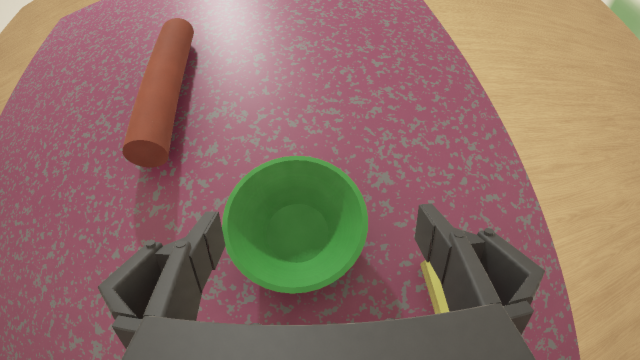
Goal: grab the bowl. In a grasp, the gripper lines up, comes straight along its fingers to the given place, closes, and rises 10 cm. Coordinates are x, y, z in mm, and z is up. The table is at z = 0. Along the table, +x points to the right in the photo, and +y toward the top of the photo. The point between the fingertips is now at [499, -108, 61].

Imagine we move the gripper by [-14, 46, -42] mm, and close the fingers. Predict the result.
It's held firmly, and lifts cleanly.

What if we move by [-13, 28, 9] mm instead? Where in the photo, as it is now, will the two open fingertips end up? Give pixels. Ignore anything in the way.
[201, 174] and [390, 167]

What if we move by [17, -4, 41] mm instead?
[229, 205] and [480, 195]
